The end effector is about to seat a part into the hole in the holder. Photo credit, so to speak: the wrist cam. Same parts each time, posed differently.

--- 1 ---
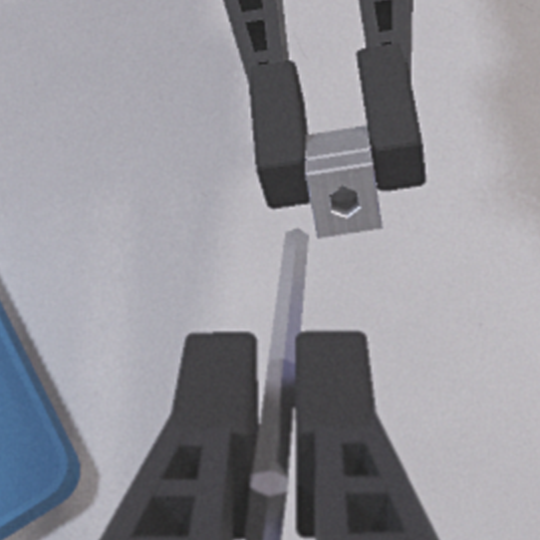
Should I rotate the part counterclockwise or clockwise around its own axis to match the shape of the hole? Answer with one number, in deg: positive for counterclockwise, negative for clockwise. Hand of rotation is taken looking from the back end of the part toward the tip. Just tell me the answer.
16
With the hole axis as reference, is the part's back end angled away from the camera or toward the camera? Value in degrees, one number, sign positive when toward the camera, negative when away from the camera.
0
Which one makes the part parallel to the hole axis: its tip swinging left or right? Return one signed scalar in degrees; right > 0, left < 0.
-2
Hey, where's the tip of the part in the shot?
(296, 239)

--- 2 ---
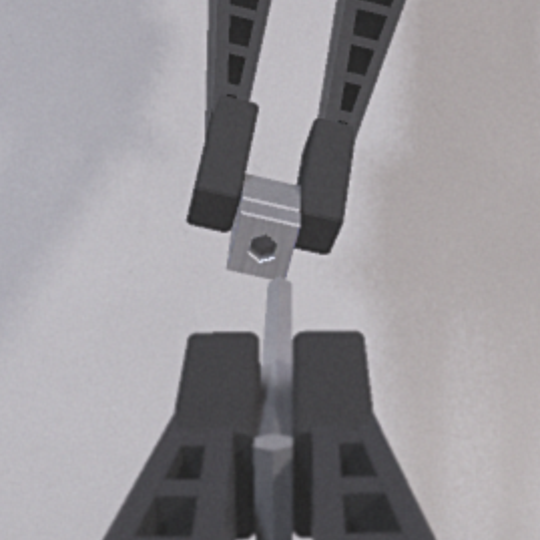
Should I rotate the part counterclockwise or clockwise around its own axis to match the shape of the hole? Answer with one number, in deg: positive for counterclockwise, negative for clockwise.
-14
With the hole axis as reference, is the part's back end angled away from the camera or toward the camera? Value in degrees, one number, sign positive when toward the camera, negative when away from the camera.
10
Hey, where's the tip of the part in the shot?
(279, 289)

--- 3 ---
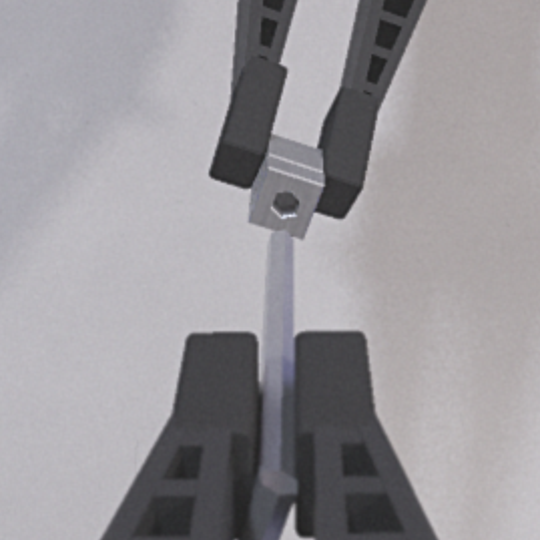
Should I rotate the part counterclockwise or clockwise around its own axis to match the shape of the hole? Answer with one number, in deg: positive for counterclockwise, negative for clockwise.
-1
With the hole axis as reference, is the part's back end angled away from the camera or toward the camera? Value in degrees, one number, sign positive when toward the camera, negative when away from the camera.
0
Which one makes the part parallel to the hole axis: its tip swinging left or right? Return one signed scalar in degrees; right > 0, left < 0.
0
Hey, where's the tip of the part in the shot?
(280, 241)

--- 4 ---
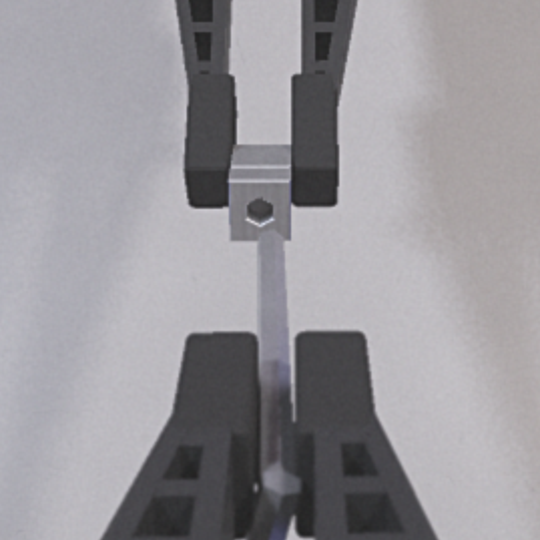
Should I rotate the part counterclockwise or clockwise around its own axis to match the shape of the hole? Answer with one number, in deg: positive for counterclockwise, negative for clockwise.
14
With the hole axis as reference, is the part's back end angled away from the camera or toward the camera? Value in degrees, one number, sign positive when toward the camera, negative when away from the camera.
0
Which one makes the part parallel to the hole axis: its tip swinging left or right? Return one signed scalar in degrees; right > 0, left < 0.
2
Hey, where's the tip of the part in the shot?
(270, 241)
